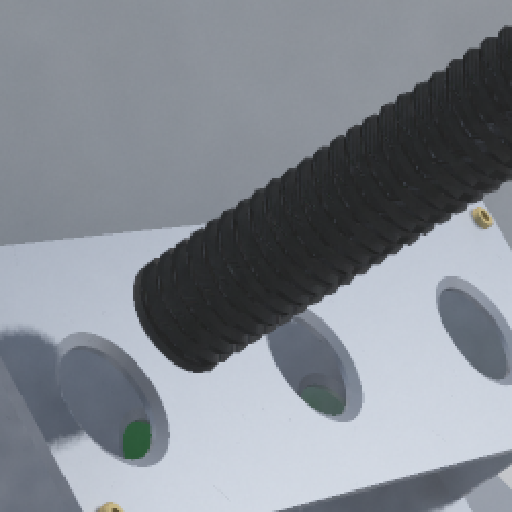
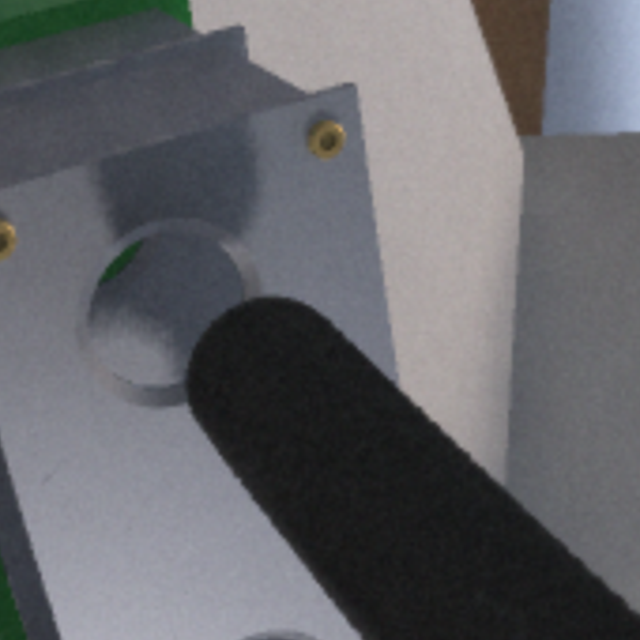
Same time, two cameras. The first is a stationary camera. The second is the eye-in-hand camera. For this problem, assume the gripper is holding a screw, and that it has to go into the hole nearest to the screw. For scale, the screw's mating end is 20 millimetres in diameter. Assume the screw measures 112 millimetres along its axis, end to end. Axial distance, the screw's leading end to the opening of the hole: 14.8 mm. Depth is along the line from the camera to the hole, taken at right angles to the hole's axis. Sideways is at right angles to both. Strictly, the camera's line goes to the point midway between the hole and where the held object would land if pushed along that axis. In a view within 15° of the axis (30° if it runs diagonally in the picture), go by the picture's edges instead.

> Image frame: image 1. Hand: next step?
Swing the screw's back end 3 degrees up in the image, pivoting on its tip. Shift the screw 4.3 mm down in the image and 4.9 mm towards the camera. Then guide it straight in.
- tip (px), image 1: [173, 320]
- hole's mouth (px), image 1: [112, 398]
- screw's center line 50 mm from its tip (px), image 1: [412, 165]
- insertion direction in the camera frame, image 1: [-0.70, 0.50, 0.51]
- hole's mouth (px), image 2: [171, 314]
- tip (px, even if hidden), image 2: [262, 371]
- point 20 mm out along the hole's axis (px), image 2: [231, 375]
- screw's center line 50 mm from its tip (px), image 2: [448, 579]
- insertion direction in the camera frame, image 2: [-0.62, -0.30, 0.72]
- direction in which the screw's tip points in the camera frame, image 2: [-0.58, -0.31, 0.76]
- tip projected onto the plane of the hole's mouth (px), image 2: [216, 327]
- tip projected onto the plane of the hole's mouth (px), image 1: [110, 367]
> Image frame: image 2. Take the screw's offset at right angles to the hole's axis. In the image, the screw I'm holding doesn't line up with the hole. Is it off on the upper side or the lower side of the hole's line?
lower
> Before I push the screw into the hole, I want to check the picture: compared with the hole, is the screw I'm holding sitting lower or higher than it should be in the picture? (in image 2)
lower
